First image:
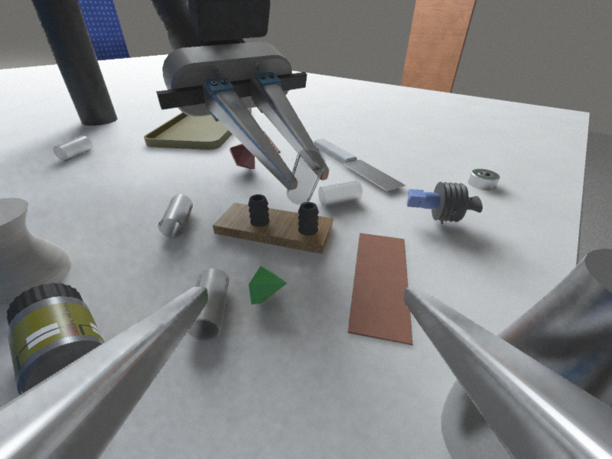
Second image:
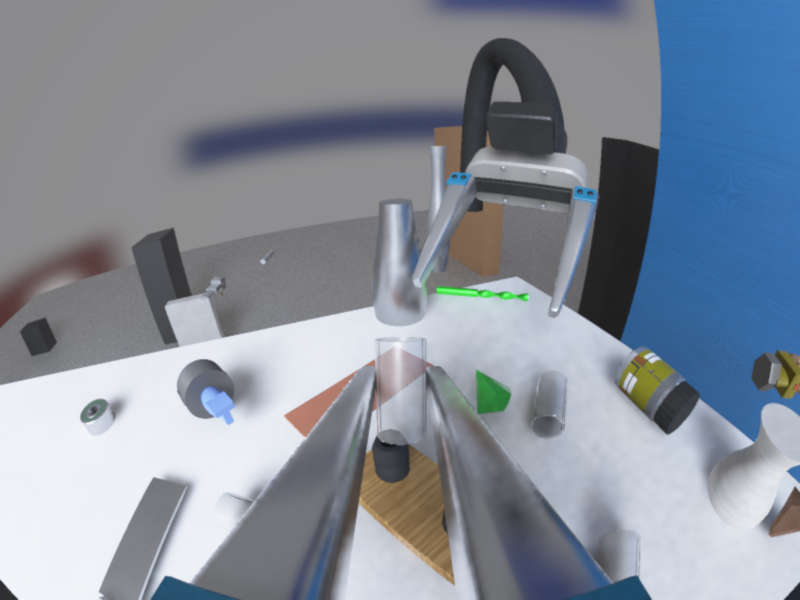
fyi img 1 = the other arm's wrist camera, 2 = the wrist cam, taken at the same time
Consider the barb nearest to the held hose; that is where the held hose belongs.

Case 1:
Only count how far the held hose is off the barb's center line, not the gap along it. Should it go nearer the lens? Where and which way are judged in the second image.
No
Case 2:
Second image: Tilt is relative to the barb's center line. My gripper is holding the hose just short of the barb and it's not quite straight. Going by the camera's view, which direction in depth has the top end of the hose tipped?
Away from the camera
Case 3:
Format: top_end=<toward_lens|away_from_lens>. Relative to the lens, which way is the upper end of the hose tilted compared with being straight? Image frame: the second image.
top_end=away_from_lens
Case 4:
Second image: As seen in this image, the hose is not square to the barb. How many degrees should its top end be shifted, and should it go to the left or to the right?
3.1 degrees, to the left
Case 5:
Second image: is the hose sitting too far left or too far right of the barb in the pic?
too far right
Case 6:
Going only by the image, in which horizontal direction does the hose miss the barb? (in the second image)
Rightward
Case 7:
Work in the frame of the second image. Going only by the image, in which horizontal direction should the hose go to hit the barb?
Leftward
